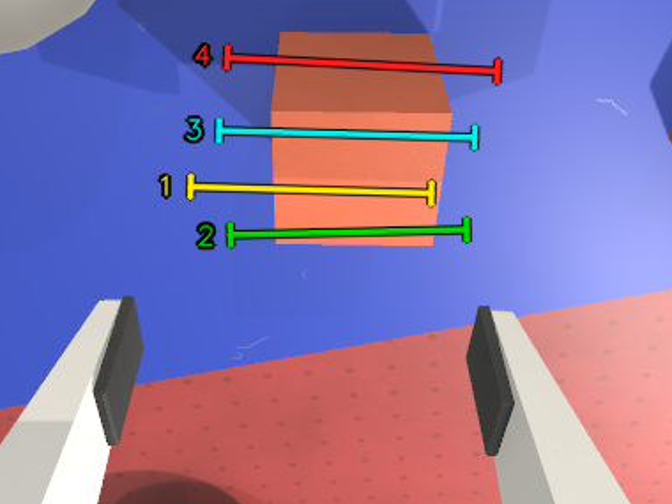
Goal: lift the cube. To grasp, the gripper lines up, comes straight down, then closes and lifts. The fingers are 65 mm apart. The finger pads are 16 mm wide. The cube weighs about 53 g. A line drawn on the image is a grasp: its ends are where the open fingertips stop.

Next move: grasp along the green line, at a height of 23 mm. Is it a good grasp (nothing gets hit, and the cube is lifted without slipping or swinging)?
No.
